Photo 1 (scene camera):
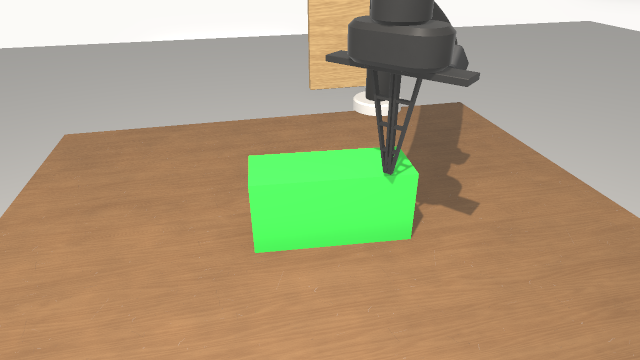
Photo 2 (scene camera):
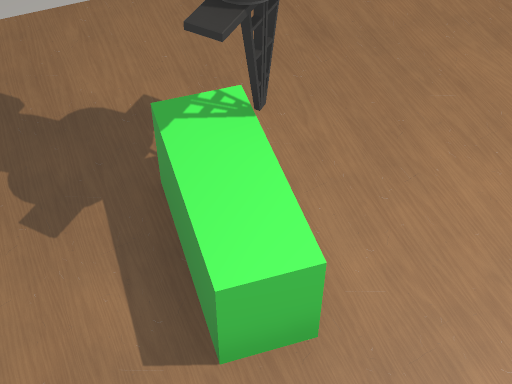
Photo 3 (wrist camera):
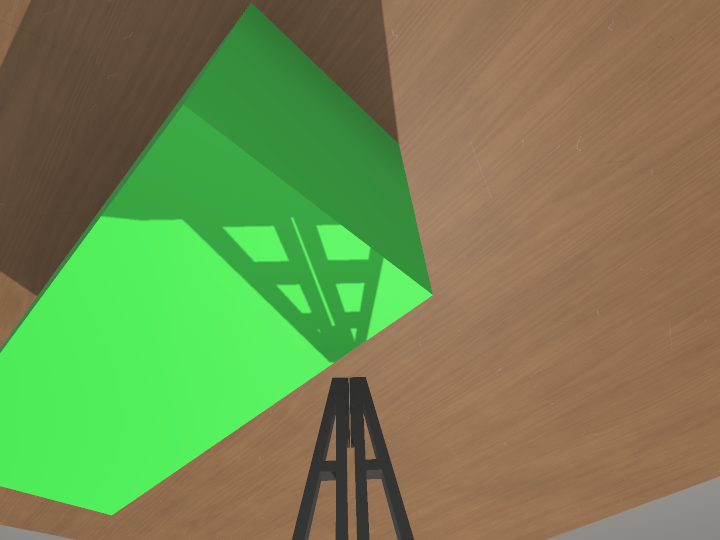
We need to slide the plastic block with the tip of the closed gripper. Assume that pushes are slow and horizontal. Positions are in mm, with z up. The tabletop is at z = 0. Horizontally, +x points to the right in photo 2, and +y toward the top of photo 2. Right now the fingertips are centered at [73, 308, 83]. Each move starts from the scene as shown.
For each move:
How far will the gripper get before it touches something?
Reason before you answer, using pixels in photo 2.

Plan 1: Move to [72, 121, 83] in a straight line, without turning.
Path of the gripper's tip: [260, 106] to [259, 355]
Height above the table: 83 mm to 83 mm
Nothing is in the way.
Answer: All the way

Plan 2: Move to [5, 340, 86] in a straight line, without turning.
Path of the gripper's tip: [260, 106] to [162, 73]
Height above the table: 83 mm to 86 mm
Nothing is in the way.
Answer: All the way

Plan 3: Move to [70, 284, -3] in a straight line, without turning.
Path of the gripper's tip: [260, 106] to [255, 218]
Height above the table: 83 mm to -3 mm
After 6 mm, a finger hits the plastic block at [255, 115].
Answer: About 6 mm

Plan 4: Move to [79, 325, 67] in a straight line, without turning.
Path of the gripper's tip: [260, 106] to [268, 108]
Height above the table: 83 mm to 67 mm
Nothing is in the way.
Answer: All the way
